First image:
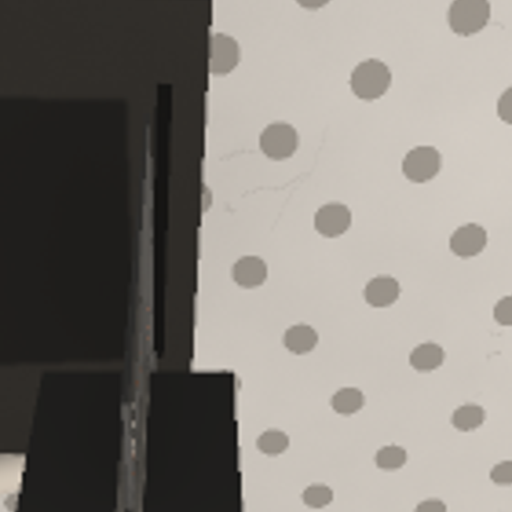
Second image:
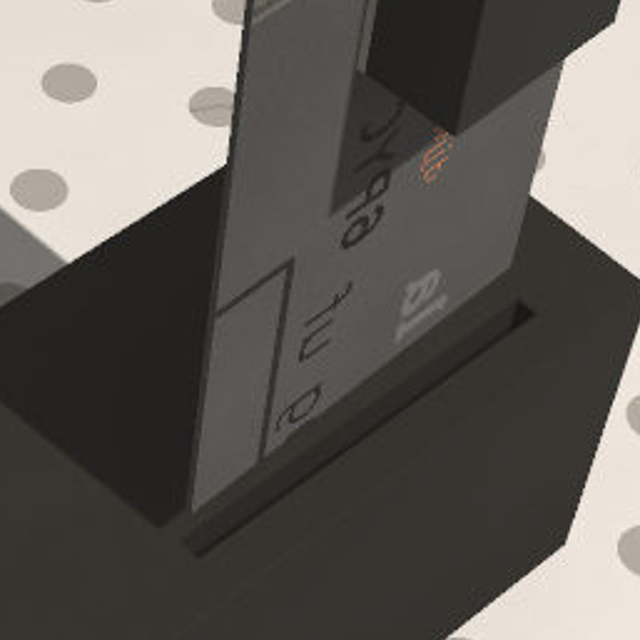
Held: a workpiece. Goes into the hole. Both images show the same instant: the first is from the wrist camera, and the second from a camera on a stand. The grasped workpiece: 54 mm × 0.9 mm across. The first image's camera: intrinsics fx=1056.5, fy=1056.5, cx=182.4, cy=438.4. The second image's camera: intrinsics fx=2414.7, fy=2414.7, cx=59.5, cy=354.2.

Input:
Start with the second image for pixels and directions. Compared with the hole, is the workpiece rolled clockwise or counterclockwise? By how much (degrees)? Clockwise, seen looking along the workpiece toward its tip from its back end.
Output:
counterclockwise, 2°
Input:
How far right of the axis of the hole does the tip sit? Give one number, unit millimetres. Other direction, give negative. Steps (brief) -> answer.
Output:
Tip at (354, 383), hole at (365, 422)
Gap along the axis ≈ 7.1 mm
Pushed straight in, it lands at (347, 421)
Its miss has a component of 18.2 px left
Scale that way ≈ 8.61 px/mm
Offset = 18.2 / 8.61 = 2.1 mm
So: -2.1
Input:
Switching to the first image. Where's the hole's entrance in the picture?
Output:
(159, 232)
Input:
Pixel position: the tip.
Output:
(150, 256)
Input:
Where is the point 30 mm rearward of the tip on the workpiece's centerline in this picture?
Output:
(145, 342)
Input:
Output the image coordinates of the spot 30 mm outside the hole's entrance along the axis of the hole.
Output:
(156, 312)
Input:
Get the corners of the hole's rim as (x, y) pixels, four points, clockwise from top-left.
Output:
(154, 83), (172, 83), (163, 358), (148, 357)
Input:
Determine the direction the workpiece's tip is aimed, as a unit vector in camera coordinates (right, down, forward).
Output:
[0.00, -0.60, 0.80]
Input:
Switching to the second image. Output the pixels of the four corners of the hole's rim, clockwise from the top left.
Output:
(179, 540), (518, 298), (537, 313), (198, 558)
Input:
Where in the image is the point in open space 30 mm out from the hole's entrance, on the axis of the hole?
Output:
(400, 253)
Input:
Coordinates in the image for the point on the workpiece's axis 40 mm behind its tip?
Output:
(402, 140)
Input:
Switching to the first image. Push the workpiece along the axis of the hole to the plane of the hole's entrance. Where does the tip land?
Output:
(151, 239)
